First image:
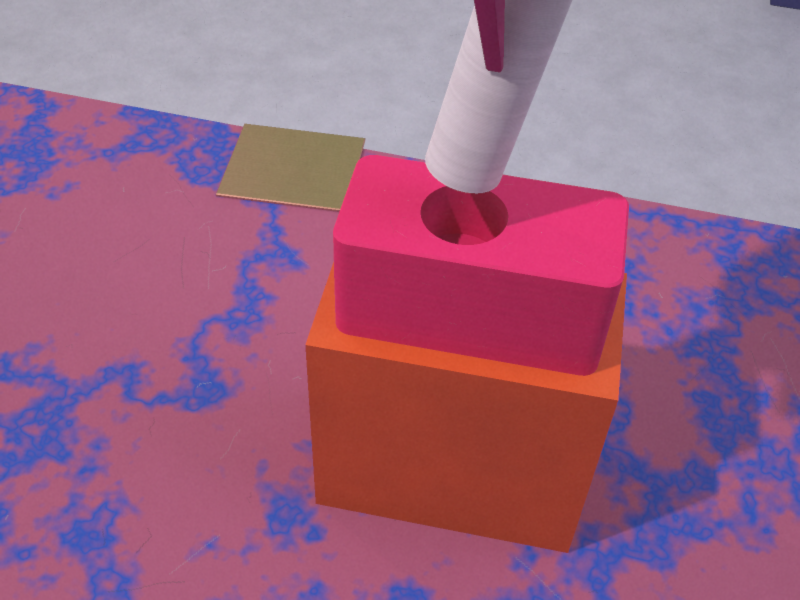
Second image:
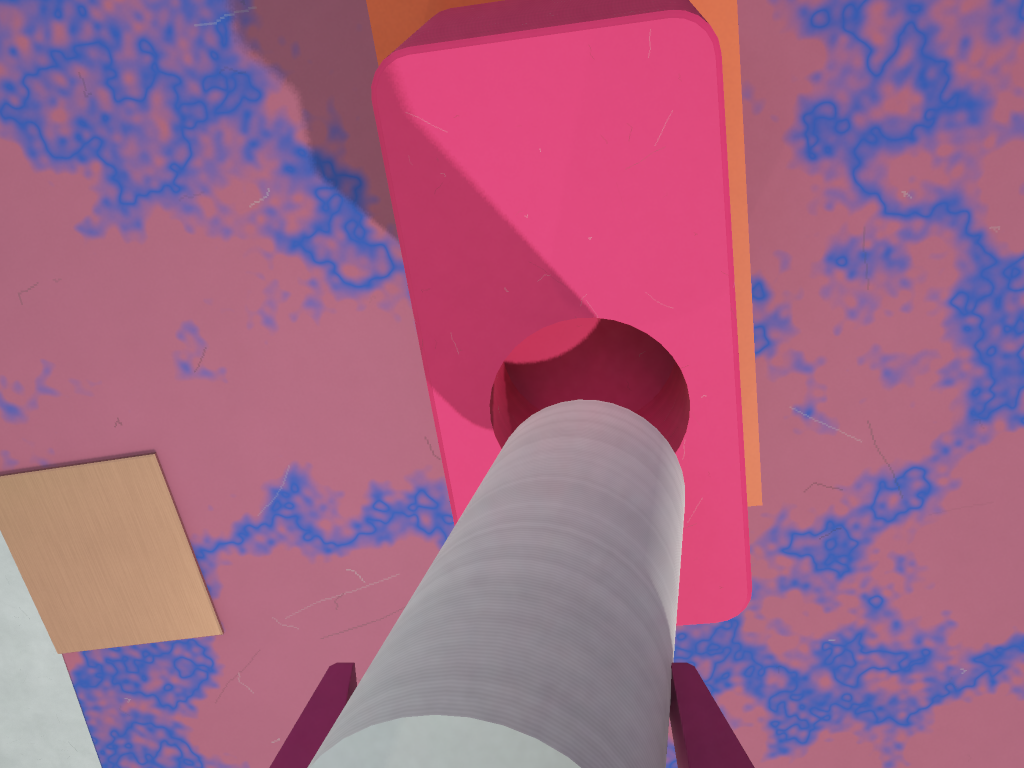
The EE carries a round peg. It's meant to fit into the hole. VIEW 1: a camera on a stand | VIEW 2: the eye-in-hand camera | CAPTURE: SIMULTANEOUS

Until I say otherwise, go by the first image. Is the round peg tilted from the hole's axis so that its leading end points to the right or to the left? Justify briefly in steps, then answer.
Leading end at (463, 167)
50 mm back along its center line: (507, 44)
If it were straight, that would be at (475, 45)
The difference has a component of 31.9 px to the right
At about 3.18 px/mm, that's 31.9 / 3.18 = 10.0 mm
Its rear end leans asin(10.0 / 50) = 12° that way, so its leading end points to the left
So: left

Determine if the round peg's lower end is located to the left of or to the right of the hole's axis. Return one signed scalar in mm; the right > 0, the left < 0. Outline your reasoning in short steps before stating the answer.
Leading end at (463, 167), hole at (464, 213)
Gap along the axis ≈ 21.6 mm
Pushed straight in, it lands at (458, 211)
Its miss has a component of 5.9 px to the left
Scale that way ≈ 2.73 px/mm
Offset = 5.9 / 2.73 = 2.2 mm
So: -2.2

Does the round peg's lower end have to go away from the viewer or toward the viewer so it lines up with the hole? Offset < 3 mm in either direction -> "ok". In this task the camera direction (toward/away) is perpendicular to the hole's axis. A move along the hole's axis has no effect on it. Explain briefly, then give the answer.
The first image: leading end at (463, 167), hole at (464, 213)
The second image: leading end at (588, 492), hole at (589, 410)
Let g be the gap along the axis, d the offset away from the first image's camera, and s the offset to the right in the first image
s ≈ -2.1 mm
In the first image it looks 16.1 mm out along the axis: 0.73 g + 0.69 d = 16.1
In the second image it looks -0.2 mm across the axis (right is positive): -0.98 d - 0.19 s = -0.2
Solving: g = 21.5 mm, d = 0.6 mm
So: ok
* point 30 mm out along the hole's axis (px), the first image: (471, 150)
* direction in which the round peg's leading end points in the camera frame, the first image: [-0.24, 0.68, 0.69]
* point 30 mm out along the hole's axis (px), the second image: (589, 510)
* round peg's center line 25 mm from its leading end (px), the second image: (564, 564)
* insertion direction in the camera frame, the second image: [0.06, -0.43, 0.90]
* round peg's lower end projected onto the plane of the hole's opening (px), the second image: (587, 422)
